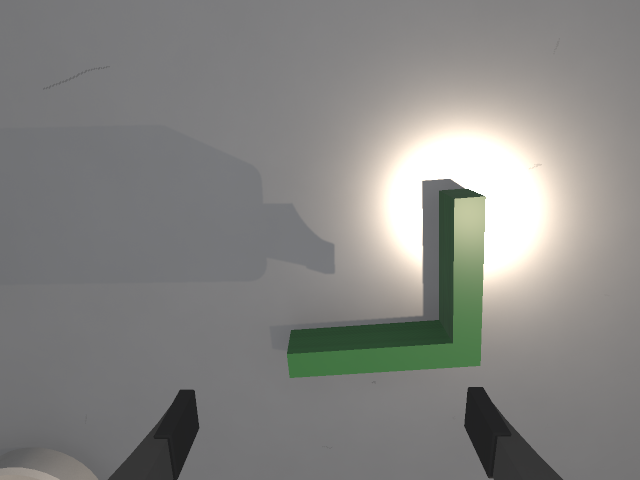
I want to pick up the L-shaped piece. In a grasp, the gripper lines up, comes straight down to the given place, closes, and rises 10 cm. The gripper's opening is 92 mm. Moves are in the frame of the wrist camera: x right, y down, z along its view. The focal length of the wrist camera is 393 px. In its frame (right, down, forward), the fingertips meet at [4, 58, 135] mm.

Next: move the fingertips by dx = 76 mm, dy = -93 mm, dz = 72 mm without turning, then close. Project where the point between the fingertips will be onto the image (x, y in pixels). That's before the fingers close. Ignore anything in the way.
[470, 172]

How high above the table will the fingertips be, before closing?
14 mm

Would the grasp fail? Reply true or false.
true
